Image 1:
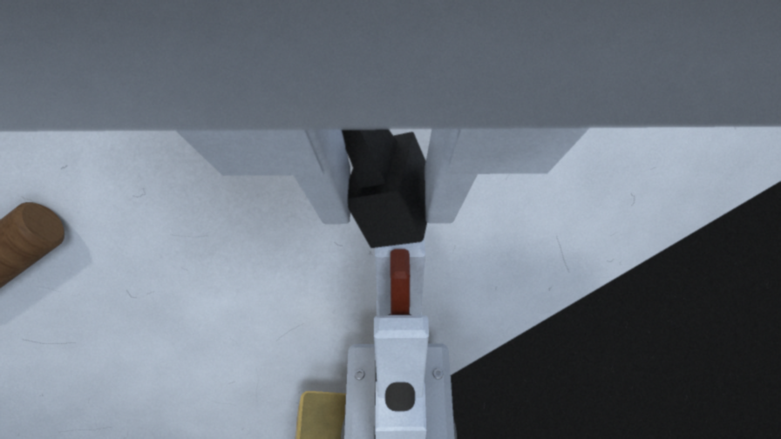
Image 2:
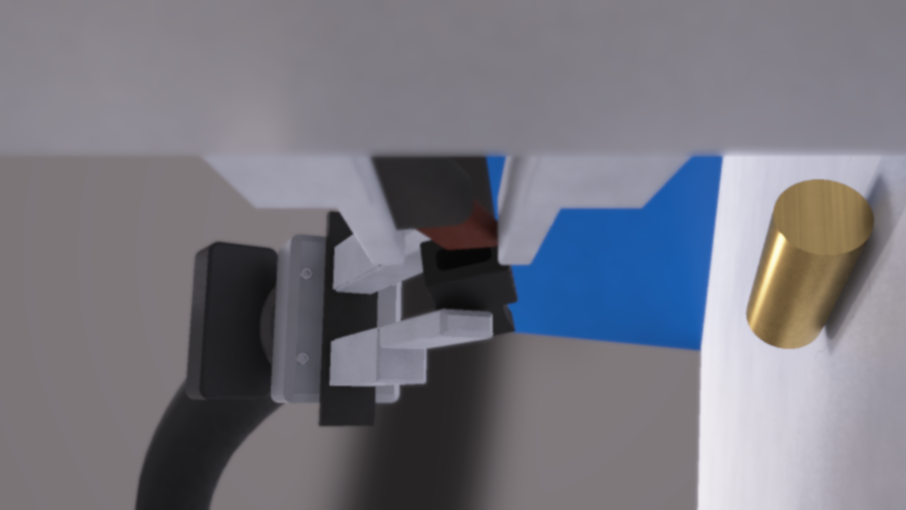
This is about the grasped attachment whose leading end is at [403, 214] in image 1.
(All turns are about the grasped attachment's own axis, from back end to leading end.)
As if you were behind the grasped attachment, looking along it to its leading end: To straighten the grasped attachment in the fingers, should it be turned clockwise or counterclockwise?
counterclockwise
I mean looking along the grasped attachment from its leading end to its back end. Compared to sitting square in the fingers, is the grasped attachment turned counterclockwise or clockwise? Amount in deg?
12° counterclockwise
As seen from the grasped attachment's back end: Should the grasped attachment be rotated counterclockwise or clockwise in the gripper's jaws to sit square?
counterclockwise
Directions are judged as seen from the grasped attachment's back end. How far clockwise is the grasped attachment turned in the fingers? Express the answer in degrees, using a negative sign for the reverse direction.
12
